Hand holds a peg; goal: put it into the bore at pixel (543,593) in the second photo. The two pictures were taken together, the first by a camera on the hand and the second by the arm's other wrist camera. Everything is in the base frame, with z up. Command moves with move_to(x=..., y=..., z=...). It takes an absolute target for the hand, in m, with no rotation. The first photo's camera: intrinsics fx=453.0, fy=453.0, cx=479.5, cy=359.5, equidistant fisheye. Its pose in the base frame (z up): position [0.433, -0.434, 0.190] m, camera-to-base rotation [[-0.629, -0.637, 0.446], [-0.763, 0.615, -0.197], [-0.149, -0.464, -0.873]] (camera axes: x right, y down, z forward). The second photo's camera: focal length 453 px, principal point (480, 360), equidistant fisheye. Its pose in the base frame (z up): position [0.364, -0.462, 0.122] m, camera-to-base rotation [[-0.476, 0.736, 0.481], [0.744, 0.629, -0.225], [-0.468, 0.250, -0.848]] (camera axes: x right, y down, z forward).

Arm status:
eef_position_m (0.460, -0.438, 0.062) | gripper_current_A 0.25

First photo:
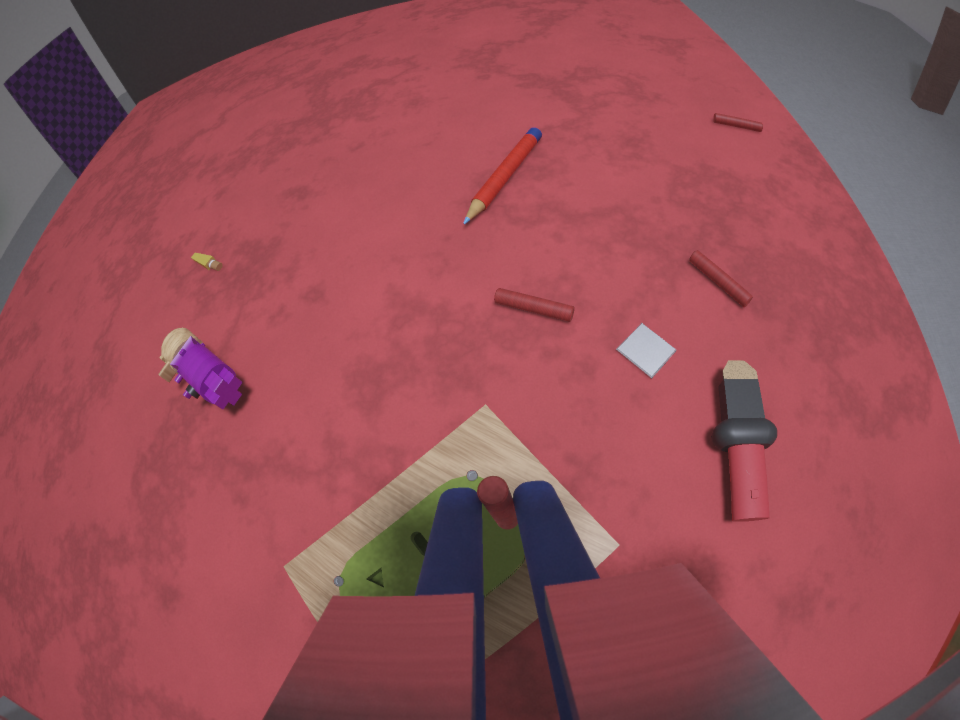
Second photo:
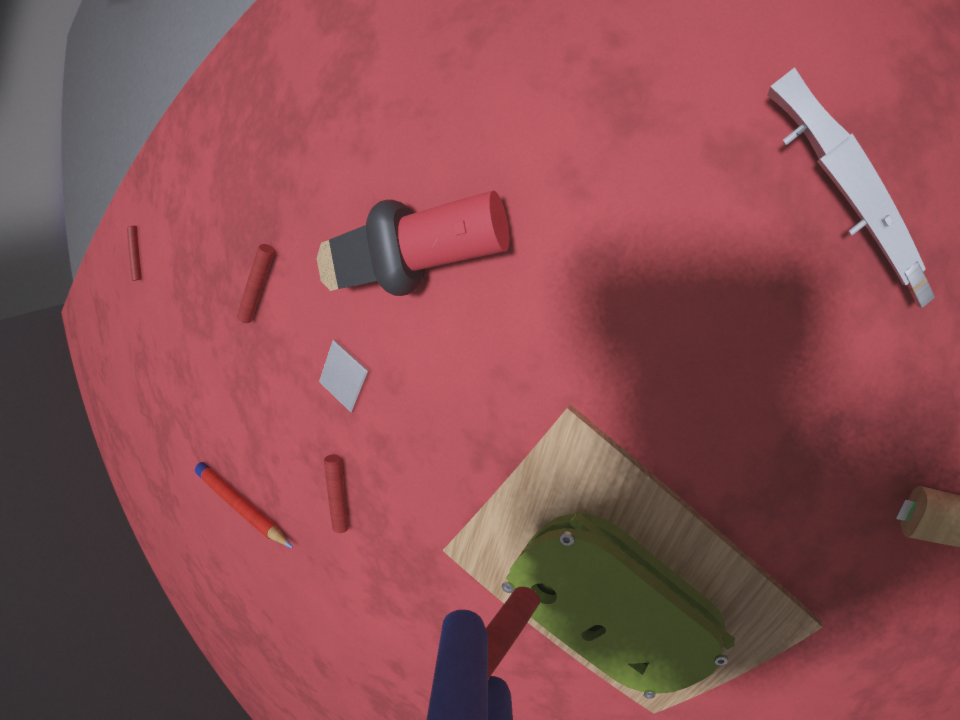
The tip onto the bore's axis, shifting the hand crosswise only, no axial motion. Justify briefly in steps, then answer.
Now at (0.460, -0.438, 0.062)
Move by (0.017, 0.009, 0.000)
x: 0.460 + 0.017 = 0.477
y: -0.438 + 0.009 = -0.429
z: 0.062 + 0.000 = 0.062
=> move_to(x=0.477, y=-0.429, z=0.062)
